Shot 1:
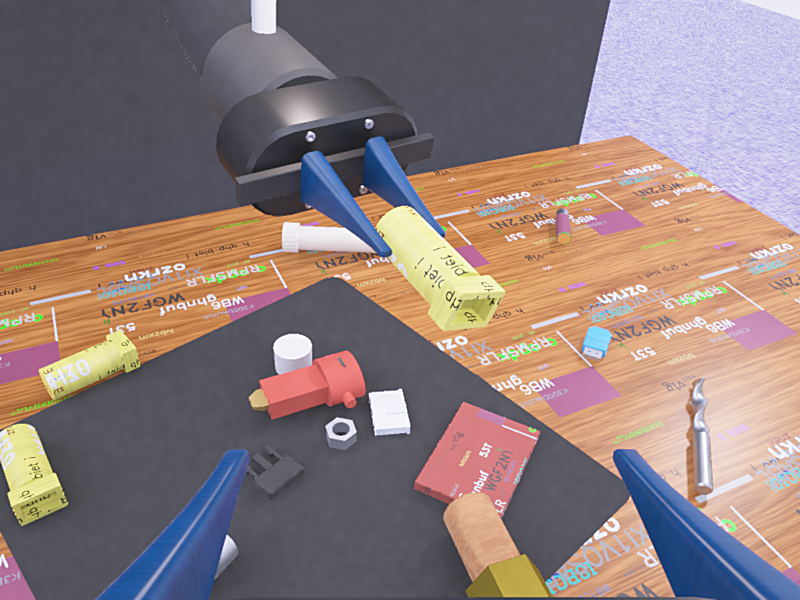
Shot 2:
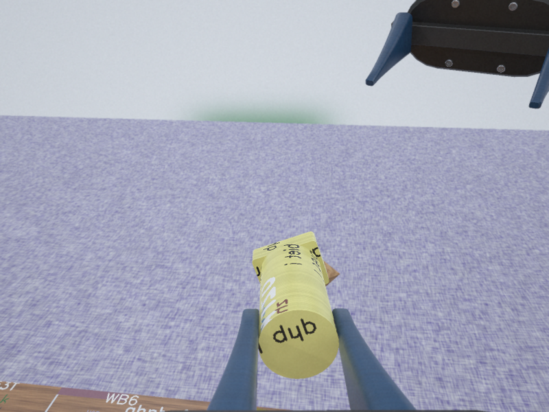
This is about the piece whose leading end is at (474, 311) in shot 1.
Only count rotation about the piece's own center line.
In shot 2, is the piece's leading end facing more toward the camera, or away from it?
Away
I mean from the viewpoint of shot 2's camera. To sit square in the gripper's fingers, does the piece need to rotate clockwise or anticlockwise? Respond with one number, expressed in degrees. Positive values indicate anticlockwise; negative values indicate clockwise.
-19.1
